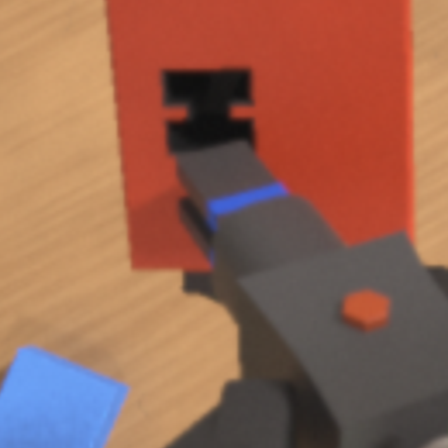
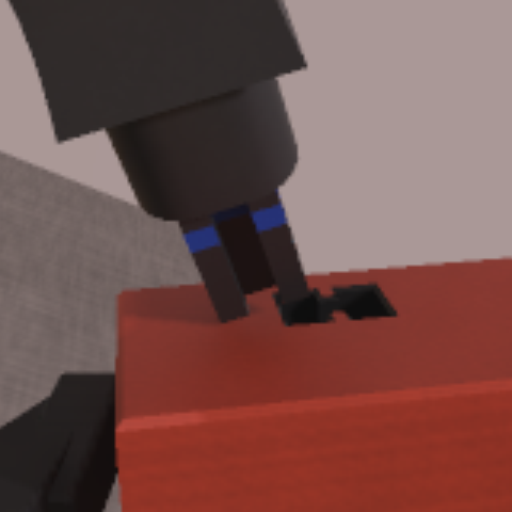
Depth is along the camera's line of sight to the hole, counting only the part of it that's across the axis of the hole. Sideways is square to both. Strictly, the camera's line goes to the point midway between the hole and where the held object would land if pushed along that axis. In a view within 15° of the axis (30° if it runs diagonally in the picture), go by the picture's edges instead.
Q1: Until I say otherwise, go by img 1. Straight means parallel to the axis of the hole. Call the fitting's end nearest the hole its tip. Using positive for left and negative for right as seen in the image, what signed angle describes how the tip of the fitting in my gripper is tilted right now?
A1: 33°

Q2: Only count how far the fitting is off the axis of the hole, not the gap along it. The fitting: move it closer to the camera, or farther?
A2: Closer

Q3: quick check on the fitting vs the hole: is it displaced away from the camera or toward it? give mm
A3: away from the camera, 6.5 mm

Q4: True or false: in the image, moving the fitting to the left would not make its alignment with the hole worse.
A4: True

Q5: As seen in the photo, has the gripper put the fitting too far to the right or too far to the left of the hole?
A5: It has put it too far to the right.

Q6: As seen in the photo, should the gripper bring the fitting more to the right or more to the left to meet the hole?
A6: It should bring it more to the left.
